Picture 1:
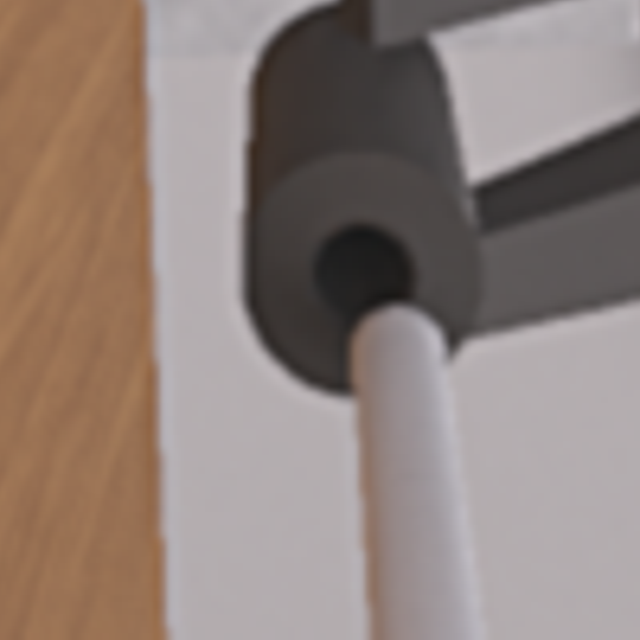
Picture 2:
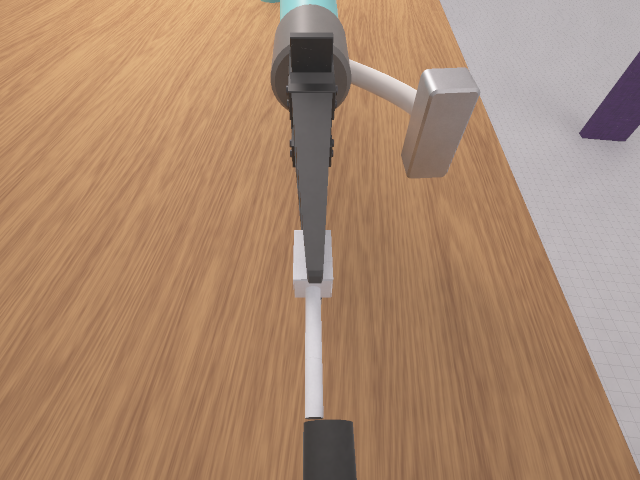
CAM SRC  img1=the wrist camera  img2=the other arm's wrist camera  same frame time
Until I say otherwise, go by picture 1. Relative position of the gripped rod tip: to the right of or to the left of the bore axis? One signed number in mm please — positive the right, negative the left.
2.0

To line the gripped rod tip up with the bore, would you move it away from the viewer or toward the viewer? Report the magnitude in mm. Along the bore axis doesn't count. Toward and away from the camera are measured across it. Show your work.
Picture 1: tip at (398, 355), bore at (361, 276)
Picture 2: tip at (314, 418), bore at (328, 422)
Let g be the gap along the axis, d the offset away from picture 1's camera, and s the offset to the right in picture 1
s ≈ 2.0 mm
In picture 1 it looks 4.8 mm out along the axis: 0.44 g + 0.9 d - 0.01 s = 4.8
In picture 2 it looks 1.4 mm out along the axis: 0.99 g + 0.01 d + 0.12 s = 1.4
Solving: g = 1.1 mm, d = 4.8 mm
So: 4.8 mm toward
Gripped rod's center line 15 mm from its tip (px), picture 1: (411, 489)
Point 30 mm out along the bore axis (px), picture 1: (381, 557)
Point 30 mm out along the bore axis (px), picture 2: (325, 335)
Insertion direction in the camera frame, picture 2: [0.01, 0.82, -0.57]
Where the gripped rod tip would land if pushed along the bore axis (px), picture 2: (314, 422)
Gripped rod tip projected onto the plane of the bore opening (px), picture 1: (397, 345)

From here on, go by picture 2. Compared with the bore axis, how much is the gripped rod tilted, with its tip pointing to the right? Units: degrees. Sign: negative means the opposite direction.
0
